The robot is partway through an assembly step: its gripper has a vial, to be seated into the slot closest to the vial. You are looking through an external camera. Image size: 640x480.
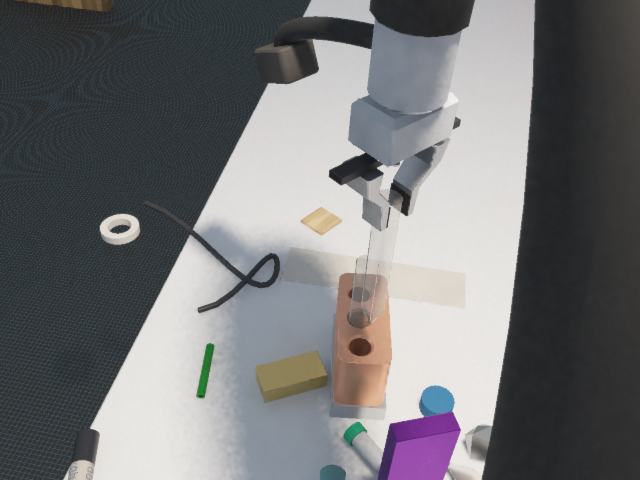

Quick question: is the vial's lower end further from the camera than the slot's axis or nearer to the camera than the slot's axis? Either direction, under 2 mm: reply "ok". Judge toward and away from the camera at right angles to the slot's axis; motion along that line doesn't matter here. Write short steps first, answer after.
Tip at (370, 320), slot at (360, 345)
Gap along the axis ≈ 36.8 mm
Pushed straight in, it lands at (366, 350)
Its miss has a component of 3.8 px nearer to the camera
Scale that way ≈ 0.95 px/mm
Offset = 3.8 / 0.95 = 4.0 mm
=> Nearer
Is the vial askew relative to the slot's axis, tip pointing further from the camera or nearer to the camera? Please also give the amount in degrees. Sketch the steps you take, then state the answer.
Tip at (370, 320)
50 mm back along its center line: (377, 274)
If it were straight, that would be at (377, 275)
The difference has a component of 0.7 px further from the camera
At about 0.96 px/mm, that's 0.7 / 0.96 = 0.7 mm
Its back end leans asin(0.7 / 50) = 1° that way, so its tip points nearer to the camera
=> Nearer, 1°
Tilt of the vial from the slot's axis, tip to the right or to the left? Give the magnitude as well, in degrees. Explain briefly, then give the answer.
Tip at (370, 320)
50 mm back along its center line: (377, 274)
If it were straight, that would be at (377, 275)
The difference has a component of 0.4 px to the left
At about 1.37 px/mm, that's 0.4 / 1.37 = 0.3 mm
Its back end leans asin(0.3 / 50) = 0° that way
=> 0°
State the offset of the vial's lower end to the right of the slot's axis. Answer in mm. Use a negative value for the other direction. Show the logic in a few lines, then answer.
Tip at (370, 320), slot at (360, 345)
Gap along the axis ≈ 36.8 mm
Pushed straight in, it lands at (366, 350)
Its miss has a component of 6.5 px to the right
Scale that way ≈ 1.22 px/mm
Offset = 6.5 / 1.22 = 5.3 mm
=> 5.3
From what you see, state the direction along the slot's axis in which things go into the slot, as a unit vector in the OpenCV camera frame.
[-0.05, 0.74, 0.67]
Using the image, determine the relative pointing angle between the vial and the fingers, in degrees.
1°
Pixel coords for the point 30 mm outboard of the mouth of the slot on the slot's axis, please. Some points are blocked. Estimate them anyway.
(363, 321)
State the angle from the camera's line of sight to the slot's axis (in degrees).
39°
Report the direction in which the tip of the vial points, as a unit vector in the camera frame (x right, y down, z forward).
[-0.05, 0.76, 0.65]
